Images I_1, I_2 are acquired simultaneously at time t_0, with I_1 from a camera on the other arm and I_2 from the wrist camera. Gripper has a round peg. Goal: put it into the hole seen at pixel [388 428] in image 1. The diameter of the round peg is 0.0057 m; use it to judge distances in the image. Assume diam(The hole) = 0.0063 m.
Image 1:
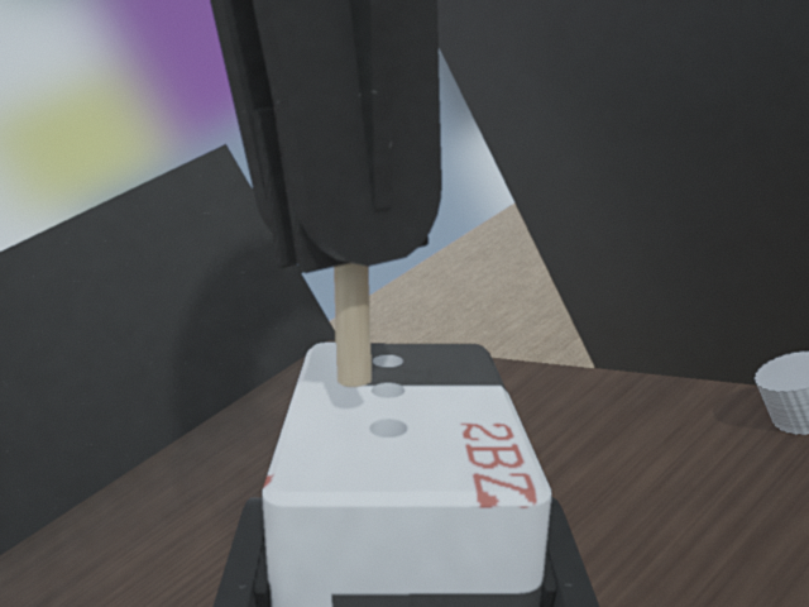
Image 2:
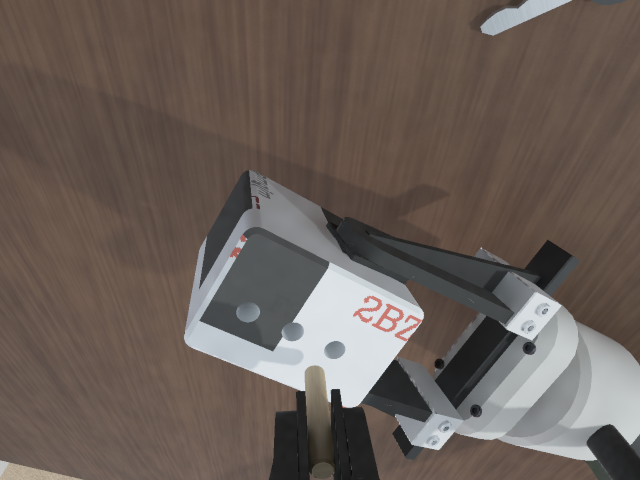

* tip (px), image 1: (354, 383)
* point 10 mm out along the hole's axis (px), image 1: (389, 371)
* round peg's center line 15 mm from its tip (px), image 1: (352, 294)
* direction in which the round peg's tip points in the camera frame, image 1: [0.01, 0.98, 0.21]
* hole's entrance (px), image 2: (334, 350)
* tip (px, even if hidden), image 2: (314, 372)
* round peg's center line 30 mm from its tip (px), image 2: (321, 455)
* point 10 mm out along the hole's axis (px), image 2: (341, 372)
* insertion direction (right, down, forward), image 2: [-0.14, -0.40, 0.91]
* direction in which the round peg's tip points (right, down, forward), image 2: [-0.05, -0.36, 0.93]
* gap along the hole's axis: 6.0 mm
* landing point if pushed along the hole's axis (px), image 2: (311, 359)
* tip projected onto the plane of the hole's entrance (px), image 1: (354, 415)

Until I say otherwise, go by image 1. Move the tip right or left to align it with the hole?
right

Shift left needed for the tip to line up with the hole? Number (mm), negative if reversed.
-5.7

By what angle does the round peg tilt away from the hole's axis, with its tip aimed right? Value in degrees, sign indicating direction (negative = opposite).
1

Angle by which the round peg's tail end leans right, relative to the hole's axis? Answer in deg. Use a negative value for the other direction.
-1

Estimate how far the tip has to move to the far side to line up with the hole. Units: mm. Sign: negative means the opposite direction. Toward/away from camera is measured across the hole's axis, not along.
-4.6

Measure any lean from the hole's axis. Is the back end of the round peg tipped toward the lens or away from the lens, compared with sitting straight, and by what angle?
Away from the lens, 6°

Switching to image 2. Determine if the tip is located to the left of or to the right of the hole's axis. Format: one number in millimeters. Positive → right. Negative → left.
-7.2
